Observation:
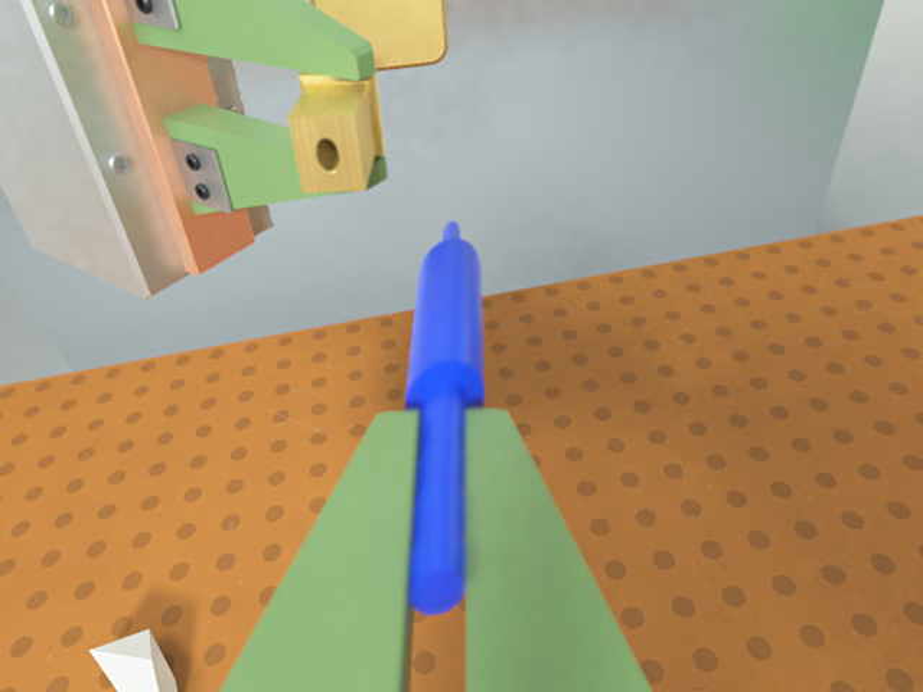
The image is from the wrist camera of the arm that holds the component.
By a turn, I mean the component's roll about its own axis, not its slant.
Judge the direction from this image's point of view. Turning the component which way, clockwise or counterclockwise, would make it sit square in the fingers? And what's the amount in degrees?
16 deg counterclockwise
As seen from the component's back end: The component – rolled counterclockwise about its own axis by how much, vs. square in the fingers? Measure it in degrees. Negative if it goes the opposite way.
-16
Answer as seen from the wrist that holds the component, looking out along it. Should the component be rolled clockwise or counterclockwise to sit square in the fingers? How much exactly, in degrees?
16 deg counterclockwise
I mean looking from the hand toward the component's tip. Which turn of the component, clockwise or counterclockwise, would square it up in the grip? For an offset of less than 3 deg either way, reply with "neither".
counterclockwise
